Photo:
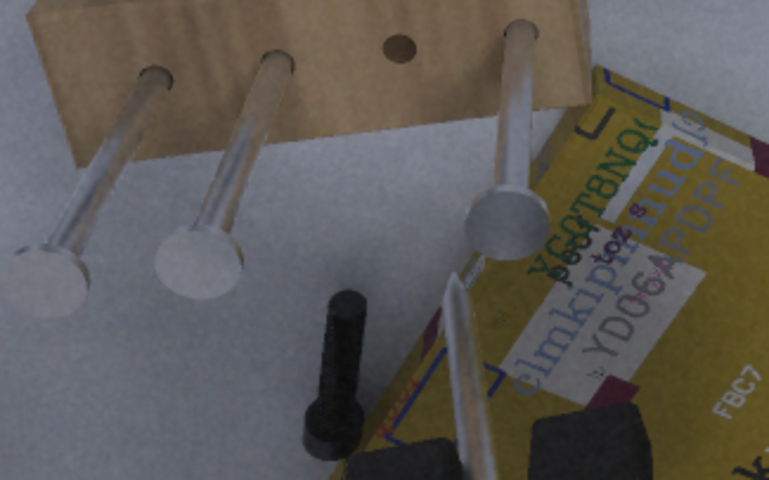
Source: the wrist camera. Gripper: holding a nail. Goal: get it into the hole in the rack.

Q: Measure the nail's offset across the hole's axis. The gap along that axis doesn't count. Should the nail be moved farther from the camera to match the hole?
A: No
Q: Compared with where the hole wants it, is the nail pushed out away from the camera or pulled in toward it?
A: Pushed out
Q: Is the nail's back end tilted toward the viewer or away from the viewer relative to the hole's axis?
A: Toward
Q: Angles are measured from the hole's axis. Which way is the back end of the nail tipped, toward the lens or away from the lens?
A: Toward the lens
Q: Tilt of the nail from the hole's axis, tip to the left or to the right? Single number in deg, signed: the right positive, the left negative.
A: -9
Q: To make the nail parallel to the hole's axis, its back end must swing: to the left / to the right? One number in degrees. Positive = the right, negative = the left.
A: -9
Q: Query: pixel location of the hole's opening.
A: (399, 49)
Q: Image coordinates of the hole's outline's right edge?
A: (416, 51)
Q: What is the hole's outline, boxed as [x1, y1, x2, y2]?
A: [382, 34, 416, 63]
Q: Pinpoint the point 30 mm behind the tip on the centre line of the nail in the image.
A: (478, 459)
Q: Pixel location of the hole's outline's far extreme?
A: (397, 63)
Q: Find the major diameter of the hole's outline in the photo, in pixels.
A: 34 px
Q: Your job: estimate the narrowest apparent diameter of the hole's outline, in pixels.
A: 29 px
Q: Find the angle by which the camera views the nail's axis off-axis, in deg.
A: 37°
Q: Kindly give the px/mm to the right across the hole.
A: 8.1
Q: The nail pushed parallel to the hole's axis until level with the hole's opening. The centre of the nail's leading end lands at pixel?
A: (460, 220)
